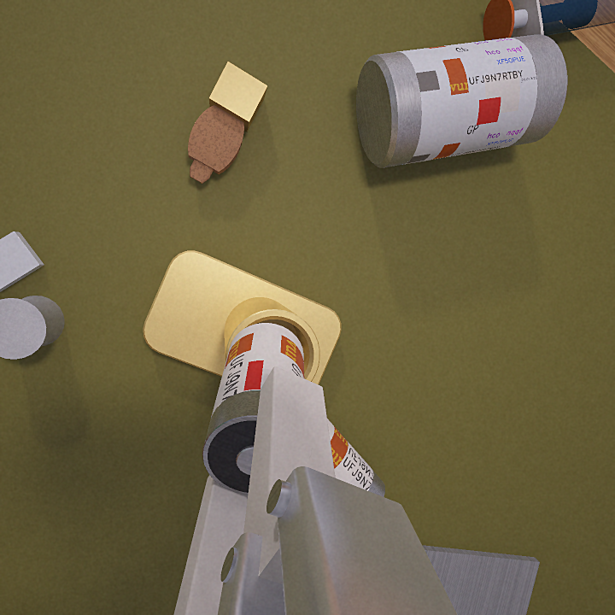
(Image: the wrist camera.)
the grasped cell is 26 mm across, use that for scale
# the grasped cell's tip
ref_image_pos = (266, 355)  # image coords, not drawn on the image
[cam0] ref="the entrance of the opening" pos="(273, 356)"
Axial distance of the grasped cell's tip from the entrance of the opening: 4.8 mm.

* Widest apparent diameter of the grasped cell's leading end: 74 px
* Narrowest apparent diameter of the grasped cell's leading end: 64 px
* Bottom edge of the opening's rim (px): (274, 393)
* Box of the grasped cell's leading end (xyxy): [229, 322, 303, 386]
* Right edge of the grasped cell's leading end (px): (303, 357)
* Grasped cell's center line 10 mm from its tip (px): (264, 371)
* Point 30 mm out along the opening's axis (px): (285, 377)
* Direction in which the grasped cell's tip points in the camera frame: [-0.02, -0.42, 0.91]
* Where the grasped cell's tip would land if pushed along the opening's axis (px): (265, 353)

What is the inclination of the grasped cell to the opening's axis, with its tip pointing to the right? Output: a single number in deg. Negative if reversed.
9

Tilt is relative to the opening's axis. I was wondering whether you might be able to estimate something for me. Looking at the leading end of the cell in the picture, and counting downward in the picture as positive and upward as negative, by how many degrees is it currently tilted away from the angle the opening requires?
-19°

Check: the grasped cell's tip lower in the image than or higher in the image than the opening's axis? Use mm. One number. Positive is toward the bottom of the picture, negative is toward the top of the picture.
-1

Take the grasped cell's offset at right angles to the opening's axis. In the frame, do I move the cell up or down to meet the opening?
down
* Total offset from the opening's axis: 3 mm
